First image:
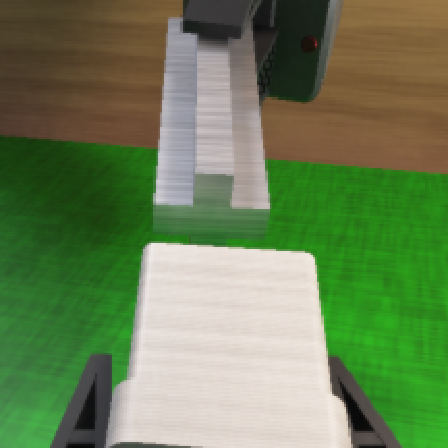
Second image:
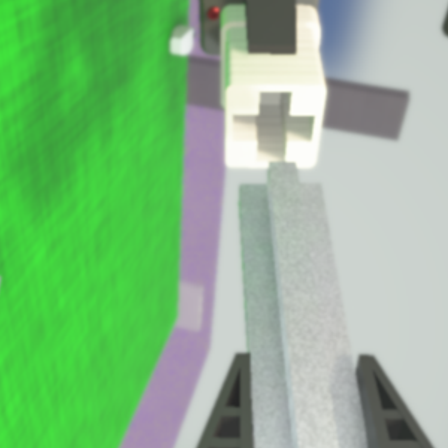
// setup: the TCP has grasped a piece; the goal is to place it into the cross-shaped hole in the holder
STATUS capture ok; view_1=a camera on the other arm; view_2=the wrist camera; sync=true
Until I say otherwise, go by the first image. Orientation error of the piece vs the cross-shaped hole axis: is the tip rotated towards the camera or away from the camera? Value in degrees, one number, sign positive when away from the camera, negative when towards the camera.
+1
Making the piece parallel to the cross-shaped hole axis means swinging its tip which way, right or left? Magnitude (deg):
Left, 1°
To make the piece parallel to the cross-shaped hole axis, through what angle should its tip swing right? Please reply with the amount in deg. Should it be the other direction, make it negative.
-1
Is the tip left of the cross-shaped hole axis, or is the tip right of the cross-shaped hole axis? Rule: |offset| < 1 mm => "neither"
Left
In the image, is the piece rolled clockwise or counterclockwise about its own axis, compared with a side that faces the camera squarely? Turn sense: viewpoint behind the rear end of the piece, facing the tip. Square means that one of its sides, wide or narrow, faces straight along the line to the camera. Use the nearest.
Counterclockwise
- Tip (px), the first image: (210, 222)
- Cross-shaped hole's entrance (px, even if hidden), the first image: (221, 312)
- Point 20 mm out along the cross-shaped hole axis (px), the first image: (222, 240)
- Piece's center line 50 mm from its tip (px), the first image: (209, 92)
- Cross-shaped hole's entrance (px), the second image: (273, 128)
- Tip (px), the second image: (279, 193)
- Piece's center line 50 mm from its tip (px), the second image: (298, 355)
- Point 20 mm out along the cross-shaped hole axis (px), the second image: (277, 174)
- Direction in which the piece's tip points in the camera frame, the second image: [-0.03, -0.81, 0.59]
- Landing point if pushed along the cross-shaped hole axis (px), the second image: (274, 135)
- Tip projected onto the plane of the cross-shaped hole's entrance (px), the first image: (207, 309)
